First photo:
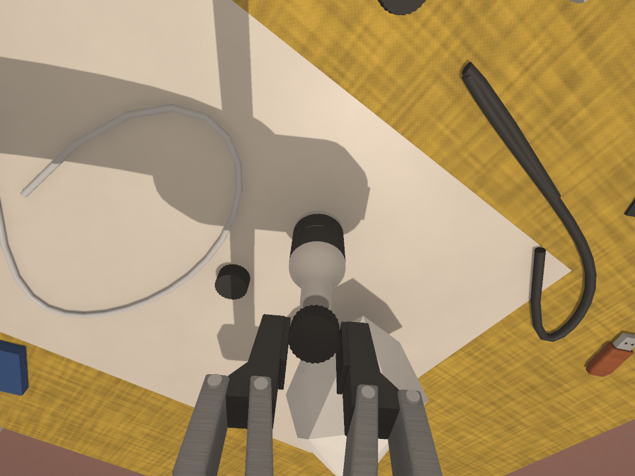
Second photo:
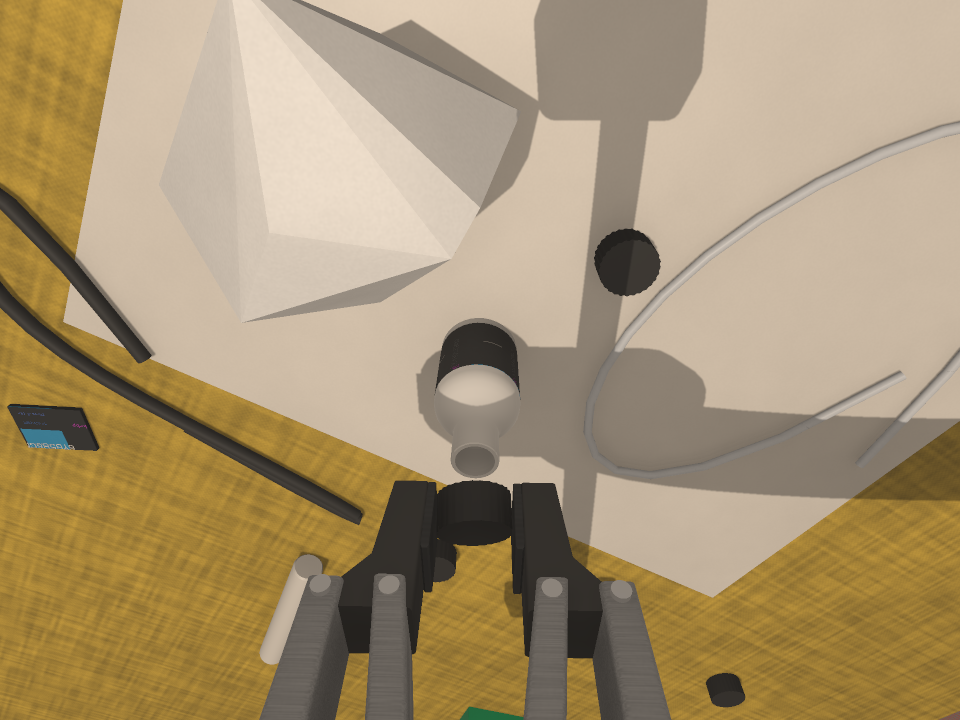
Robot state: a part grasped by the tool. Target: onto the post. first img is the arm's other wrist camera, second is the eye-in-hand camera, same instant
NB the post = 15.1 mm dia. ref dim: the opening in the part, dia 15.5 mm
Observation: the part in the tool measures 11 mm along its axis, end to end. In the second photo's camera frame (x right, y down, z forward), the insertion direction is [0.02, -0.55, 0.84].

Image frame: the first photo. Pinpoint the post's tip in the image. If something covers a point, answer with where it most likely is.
(315, 305)

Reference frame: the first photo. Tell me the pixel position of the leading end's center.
(315, 327)

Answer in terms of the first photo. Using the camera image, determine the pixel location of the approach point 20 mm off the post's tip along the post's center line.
(314, 338)

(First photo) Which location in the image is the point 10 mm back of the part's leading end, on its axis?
(314, 338)

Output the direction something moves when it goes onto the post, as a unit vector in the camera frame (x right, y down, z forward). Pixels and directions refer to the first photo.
[0.02, -0.55, 0.84]

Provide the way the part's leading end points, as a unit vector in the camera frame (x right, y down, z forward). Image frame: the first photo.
[0.03, -0.21, 0.98]

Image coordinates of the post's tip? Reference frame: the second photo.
(474, 461)

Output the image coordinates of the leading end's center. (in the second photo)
(473, 495)

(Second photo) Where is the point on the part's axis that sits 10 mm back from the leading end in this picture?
(474, 529)

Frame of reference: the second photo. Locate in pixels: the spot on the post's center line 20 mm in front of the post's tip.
(472, 511)

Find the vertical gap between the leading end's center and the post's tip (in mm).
14 mm

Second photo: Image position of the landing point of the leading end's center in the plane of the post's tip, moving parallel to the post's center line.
(475, 461)

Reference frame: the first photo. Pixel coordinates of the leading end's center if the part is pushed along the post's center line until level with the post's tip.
(315, 305)

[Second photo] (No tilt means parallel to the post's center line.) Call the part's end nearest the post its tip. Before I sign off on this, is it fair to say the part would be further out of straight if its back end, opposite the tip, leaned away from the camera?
Yes

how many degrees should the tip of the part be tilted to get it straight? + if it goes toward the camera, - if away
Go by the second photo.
-21°

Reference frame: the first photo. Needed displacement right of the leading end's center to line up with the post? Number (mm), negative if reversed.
0
